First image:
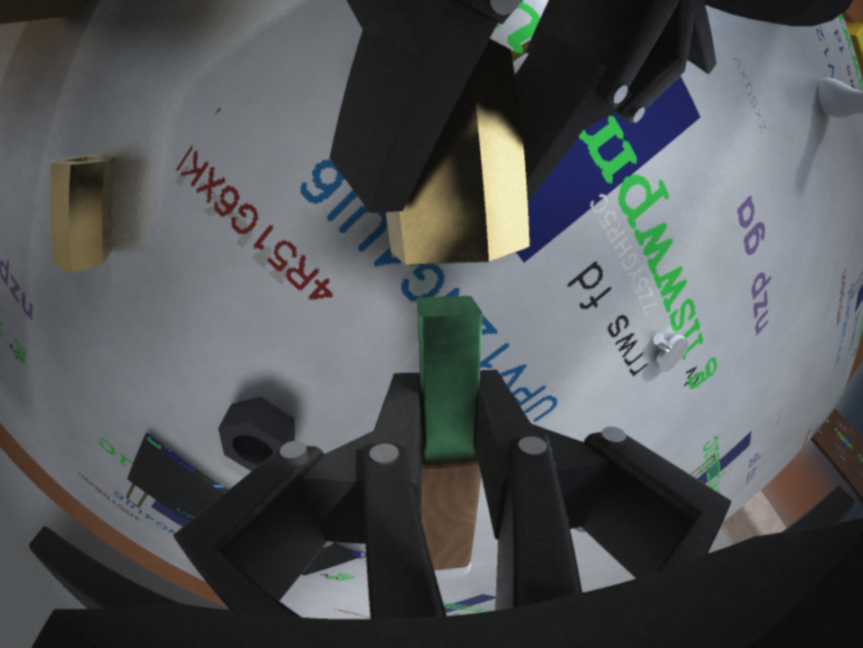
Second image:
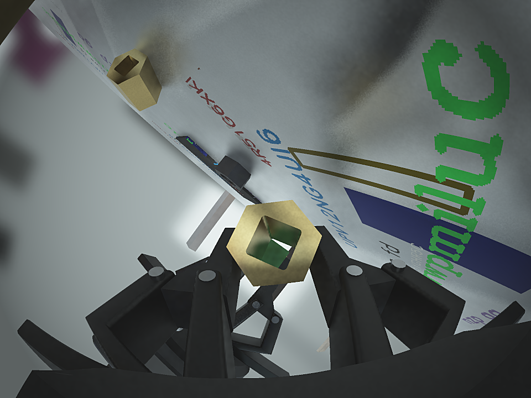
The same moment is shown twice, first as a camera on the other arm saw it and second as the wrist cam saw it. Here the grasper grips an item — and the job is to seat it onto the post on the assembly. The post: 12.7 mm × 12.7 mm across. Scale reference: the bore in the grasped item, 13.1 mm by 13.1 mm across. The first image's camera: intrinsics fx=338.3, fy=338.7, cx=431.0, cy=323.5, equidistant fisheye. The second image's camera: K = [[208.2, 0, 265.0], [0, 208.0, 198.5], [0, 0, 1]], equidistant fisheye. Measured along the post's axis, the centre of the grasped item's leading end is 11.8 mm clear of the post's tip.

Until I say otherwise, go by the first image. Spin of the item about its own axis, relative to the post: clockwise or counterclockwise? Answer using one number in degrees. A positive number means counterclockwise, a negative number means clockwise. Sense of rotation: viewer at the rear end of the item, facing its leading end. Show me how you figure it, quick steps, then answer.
Across its leading end, its midline runs from (397, 259) to (511, 242)
Matched to the post, that would run from (396, 257) to (516, 244)
So it's rolled about 12° counterclockwise
Answer: +12
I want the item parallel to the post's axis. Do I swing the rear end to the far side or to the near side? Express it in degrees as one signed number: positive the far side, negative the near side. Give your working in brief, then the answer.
Leading end at (457, 249)
20 mm back along its center line: (448, 152)
If it were straight, that would be at (457, 151)
The difference has a component of 0.3 px to the near side
At about 0.63 px/mm, that's 0.3 / 0.63 = 0.5 mm
Its rear end leans asin(0.5 / 20) = 1° that way, so its leading end points to the far side
Answer: +1
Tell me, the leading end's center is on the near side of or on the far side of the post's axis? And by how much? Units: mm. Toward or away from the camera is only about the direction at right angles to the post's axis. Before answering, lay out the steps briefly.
Leading end at (457, 249), post at (447, 305)
Gap along the axis ≈ 11.8 mm
Pushed straight on, it lands at (457, 304)
Its miss has a component of 0.9 px to the far side
Scale that way ≈ 1.48 px/mm
Offset = 0.9 / 1.48 = 0.6 mm
Answer: 0.6 mm to the far side
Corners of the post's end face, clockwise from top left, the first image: (416, 297), (471, 295), (483, 314), (419, 316)
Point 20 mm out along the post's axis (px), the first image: (447, 209)
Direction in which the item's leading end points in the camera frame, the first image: [0.10, 0.92, 0.39]
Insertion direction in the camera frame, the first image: [0.02, 0.93, 0.37]
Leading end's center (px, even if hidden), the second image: (278, 255)
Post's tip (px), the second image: (273, 254)
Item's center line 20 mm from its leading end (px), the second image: (276, 250)
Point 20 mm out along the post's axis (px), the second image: (274, 251)
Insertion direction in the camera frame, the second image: [0.01, 0.32, 0.95]
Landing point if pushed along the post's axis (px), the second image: (277, 256)
